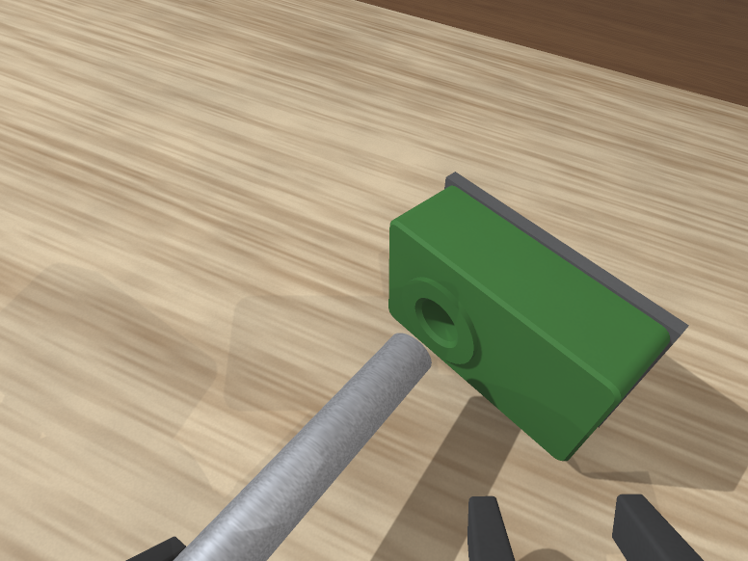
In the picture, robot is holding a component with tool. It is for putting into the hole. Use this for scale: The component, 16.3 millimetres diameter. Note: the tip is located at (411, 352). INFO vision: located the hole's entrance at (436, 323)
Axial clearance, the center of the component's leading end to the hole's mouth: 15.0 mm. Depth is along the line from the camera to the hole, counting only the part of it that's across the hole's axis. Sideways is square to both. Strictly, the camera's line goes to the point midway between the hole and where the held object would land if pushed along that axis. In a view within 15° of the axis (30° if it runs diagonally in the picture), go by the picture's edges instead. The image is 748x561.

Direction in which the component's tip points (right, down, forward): [0.55, -0.60, 0.57]
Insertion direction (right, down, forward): [0.70, -0.54, 0.46]
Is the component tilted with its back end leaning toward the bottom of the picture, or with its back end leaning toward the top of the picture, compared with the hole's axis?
Down
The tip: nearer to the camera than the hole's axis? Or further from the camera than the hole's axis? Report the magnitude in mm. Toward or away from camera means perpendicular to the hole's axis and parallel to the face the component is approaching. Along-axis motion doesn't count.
1.8 mm nearer
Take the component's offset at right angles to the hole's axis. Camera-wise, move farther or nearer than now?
Farther
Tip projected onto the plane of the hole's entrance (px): (442, 327)
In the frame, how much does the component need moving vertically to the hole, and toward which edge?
2.5 mm, toward the top edge
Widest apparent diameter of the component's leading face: 49 px
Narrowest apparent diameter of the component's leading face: 26 px
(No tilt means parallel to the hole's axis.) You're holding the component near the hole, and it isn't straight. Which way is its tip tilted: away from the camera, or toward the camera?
away
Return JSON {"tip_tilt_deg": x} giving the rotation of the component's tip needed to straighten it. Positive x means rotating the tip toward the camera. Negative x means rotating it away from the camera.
{"tip_tilt_deg": 8}
